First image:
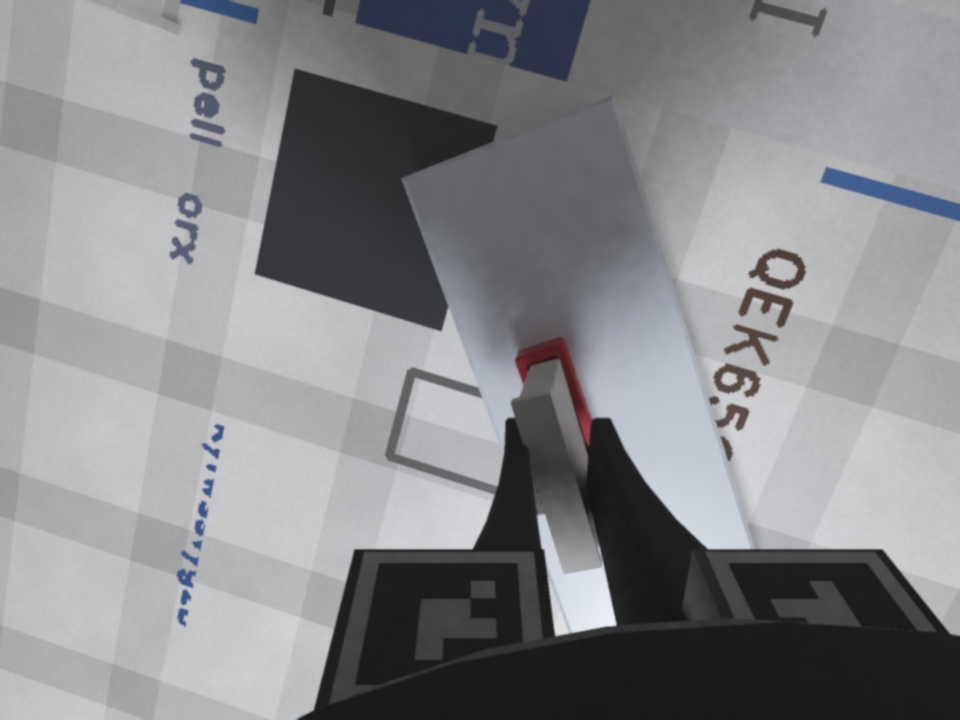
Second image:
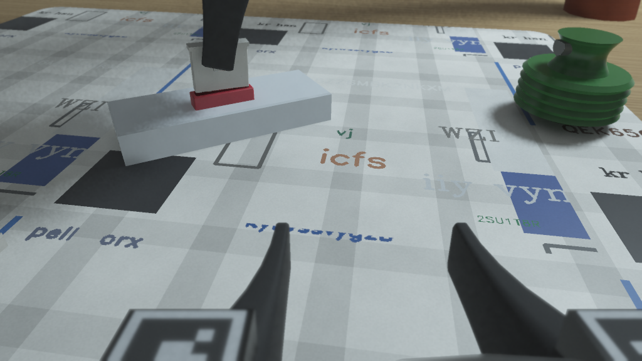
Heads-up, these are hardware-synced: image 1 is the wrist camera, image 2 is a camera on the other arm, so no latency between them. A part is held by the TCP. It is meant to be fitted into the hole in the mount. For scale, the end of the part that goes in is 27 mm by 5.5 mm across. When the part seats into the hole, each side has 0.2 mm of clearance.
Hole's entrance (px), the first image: [565, 429]
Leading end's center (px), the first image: [565, 431]
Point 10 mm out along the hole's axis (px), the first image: [565, 448]
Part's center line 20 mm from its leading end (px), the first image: [558, 478]
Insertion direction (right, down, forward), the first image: [0.13, -0.21, 0.97]
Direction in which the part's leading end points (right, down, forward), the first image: [0.17, -0.25, 0.95]
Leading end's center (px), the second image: [221, 87]
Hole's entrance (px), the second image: [221, 89]
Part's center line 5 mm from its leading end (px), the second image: [221, 78]
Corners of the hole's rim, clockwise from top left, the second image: [193, 92], [245, 83], [249, 87], [196, 96]
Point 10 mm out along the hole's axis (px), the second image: [219, 70]
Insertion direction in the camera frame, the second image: [-0.02, 0.83, 0.56]
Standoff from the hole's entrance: 1.1 mm
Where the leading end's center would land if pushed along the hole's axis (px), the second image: [222, 89]
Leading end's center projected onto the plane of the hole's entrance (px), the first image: [565, 429]
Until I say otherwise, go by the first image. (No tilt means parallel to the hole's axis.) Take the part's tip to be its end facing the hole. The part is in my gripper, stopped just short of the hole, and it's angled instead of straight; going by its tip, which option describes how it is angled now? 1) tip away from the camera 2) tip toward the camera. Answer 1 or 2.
2
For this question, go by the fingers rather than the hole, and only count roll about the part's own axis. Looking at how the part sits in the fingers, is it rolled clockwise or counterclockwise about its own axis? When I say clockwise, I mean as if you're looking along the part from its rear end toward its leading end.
Counterclockwise
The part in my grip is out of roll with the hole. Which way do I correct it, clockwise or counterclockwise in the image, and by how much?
Counterclockwise, by 3°.
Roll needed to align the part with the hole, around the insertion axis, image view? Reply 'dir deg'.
ccw 3
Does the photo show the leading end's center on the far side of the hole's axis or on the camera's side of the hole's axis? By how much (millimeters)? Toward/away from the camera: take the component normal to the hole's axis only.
Far side, 0.1 mm
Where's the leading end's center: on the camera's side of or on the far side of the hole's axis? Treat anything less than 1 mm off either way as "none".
none
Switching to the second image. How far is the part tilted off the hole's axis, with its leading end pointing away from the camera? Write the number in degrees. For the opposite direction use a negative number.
3
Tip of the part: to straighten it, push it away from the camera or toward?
Toward
